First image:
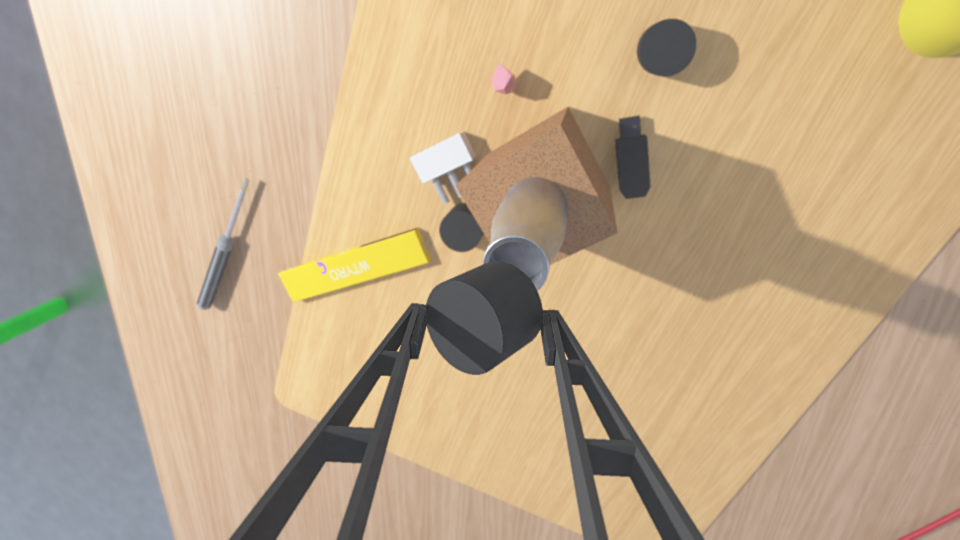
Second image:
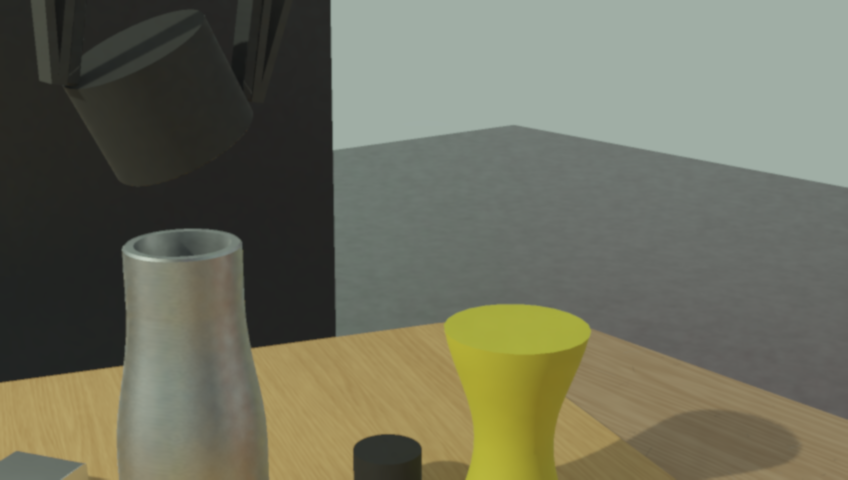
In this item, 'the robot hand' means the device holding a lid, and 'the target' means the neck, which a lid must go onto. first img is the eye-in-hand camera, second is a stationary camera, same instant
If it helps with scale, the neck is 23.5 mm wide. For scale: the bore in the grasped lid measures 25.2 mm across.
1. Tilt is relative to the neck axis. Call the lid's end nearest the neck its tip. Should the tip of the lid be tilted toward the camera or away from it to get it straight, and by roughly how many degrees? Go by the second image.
Toward the camera, 12.1°
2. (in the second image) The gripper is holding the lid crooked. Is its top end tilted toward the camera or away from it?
toward
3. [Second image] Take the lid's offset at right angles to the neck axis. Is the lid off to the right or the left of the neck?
It's off to the right.
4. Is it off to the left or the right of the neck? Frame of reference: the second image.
right
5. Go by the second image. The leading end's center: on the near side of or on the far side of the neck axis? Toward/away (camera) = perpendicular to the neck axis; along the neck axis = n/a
Near side
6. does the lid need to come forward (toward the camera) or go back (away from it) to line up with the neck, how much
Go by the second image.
back, 4 mm
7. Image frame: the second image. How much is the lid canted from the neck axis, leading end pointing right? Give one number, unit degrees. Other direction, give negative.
+23.9
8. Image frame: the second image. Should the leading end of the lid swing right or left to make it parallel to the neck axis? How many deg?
23.9 degrees left
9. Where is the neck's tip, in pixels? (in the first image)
(515, 267)
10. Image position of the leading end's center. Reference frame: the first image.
(504, 304)
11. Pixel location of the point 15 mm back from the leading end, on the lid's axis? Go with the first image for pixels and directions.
(474, 321)
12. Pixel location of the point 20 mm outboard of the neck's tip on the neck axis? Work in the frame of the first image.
(506, 292)
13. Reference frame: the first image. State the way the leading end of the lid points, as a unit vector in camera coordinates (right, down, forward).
[0.61, -0.27, 0.74]
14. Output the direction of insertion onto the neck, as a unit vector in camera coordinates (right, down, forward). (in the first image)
[0.19, -0.38, 0.90]
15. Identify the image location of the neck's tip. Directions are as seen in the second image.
(182, 243)
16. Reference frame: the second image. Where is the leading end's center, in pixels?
(185, 144)
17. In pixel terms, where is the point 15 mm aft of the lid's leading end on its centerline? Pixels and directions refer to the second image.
(148, 76)
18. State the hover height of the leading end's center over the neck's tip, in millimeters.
21
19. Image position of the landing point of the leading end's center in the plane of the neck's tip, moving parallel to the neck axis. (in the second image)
(191, 248)
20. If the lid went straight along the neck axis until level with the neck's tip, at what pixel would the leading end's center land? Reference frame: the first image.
(513, 278)
